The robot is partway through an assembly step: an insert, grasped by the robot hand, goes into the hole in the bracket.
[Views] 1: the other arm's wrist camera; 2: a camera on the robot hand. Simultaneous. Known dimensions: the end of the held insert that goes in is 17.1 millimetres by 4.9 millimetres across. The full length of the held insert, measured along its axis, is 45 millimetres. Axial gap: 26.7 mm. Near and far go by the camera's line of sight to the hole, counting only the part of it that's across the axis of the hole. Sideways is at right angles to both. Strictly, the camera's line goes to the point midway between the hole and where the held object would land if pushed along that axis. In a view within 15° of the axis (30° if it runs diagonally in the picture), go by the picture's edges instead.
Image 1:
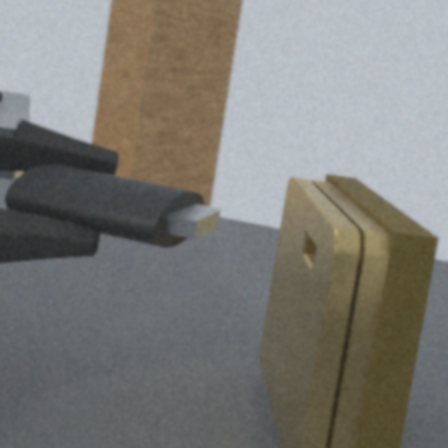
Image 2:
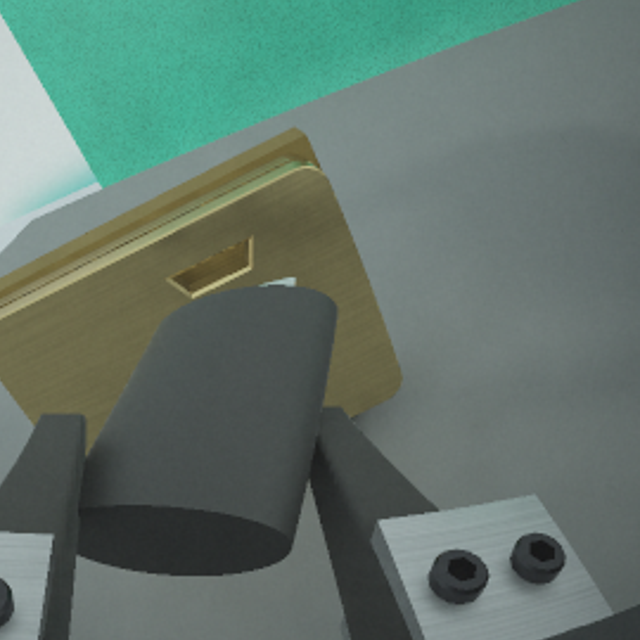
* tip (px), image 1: [207, 224]
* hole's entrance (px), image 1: [308, 250]
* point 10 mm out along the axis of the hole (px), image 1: [270, 245]
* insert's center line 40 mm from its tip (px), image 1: [60, 193]
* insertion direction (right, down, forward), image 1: [0.97, 0.14, 0.22]
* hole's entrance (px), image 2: [215, 271]
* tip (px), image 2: [250, 300]
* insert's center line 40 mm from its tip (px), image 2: [171, 506]
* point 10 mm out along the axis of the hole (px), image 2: [221, 291]
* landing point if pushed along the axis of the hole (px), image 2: [227, 242]
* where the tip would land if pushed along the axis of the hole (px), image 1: [314, 237]
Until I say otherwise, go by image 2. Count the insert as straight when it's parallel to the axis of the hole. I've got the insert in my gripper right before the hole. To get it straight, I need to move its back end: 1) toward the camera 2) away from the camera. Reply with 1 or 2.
1
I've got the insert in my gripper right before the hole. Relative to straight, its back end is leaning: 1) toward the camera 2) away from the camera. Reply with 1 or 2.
2
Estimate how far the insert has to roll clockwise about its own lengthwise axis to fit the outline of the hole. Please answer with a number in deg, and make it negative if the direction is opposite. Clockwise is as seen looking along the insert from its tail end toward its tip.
-1
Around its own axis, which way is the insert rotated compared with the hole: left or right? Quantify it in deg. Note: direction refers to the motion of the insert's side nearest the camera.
right, 1°
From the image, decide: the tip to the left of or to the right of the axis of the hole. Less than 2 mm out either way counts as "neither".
right
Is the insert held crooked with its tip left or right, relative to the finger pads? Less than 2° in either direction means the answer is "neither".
right
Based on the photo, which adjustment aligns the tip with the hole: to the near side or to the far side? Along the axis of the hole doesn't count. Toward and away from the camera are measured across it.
far side
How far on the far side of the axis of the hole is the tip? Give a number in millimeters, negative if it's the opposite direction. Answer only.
-5.0
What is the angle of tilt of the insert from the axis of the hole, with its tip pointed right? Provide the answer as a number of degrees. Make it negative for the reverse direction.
23
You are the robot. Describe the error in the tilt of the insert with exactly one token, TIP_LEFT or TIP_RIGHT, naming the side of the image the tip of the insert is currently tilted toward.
TIP_RIGHT
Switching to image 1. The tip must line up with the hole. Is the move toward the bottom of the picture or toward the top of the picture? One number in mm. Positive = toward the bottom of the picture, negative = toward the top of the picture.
3.2
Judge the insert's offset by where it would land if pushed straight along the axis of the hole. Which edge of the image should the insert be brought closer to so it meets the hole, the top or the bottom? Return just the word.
bottom
